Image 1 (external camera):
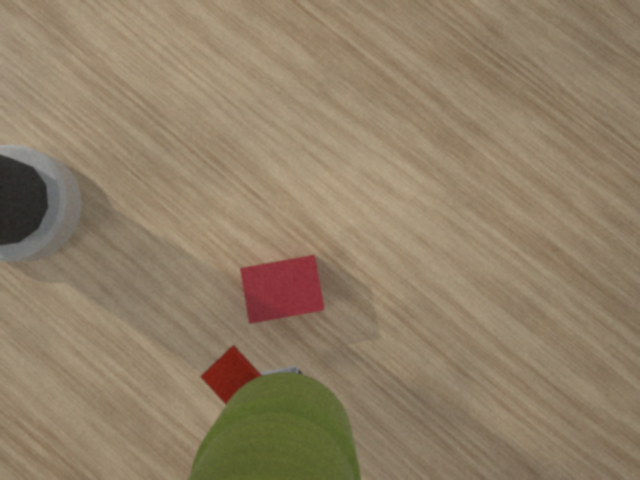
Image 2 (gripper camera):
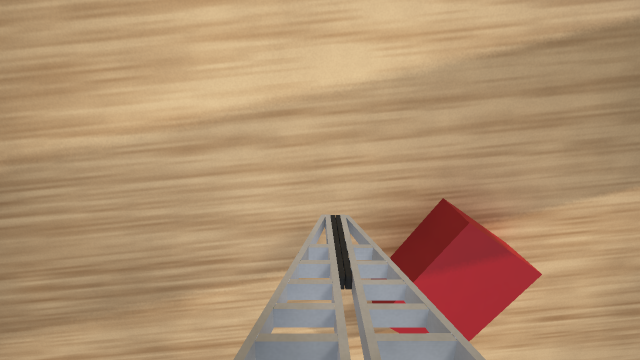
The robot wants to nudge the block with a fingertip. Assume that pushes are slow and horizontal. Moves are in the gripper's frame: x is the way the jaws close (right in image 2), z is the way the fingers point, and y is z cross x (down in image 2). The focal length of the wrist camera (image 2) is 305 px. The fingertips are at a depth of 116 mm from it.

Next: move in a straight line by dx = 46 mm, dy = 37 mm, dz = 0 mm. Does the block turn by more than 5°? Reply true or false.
true
